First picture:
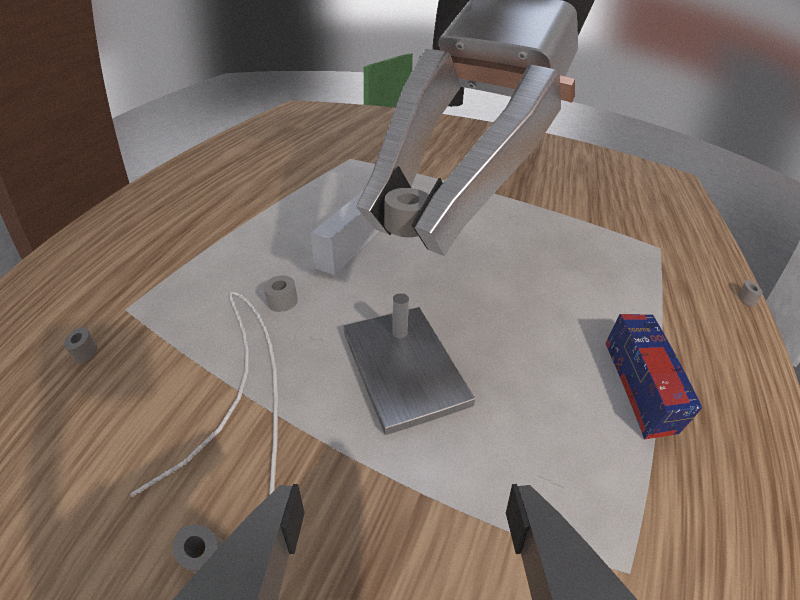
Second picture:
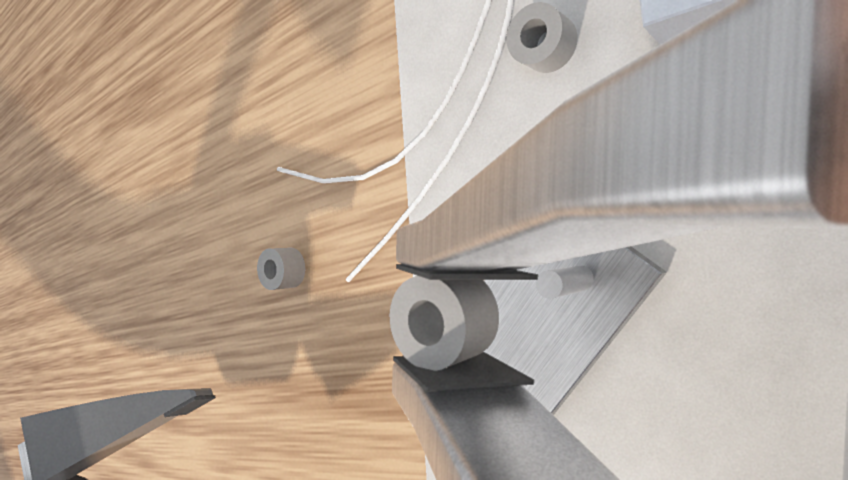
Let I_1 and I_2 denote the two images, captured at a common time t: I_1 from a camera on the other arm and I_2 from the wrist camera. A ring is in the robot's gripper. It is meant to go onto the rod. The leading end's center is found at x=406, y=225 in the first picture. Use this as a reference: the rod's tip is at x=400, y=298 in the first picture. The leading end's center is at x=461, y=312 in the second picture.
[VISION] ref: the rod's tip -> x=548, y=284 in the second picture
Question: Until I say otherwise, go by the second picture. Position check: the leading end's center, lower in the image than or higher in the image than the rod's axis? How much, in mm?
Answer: 2.4 mm lower

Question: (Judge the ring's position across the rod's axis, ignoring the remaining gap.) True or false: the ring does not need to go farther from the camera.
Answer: True

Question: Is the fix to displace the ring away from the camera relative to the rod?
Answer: No

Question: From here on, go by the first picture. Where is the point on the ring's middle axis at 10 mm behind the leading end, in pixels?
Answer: x=408, y=205

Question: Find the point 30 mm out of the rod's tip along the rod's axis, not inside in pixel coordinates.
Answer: x=402, y=249

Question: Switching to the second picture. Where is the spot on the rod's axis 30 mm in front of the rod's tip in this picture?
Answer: x=497, y=294

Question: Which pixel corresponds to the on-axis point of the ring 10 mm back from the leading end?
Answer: x=434, y=320

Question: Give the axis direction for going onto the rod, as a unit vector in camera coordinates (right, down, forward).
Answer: [0.60, -0.02, 0.80]

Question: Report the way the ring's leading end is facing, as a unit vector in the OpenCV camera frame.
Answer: [0.61, -0.06, 0.79]

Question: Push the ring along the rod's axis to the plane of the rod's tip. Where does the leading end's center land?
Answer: x=545, y=293

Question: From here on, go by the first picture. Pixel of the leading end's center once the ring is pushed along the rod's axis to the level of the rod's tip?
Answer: x=404, y=301
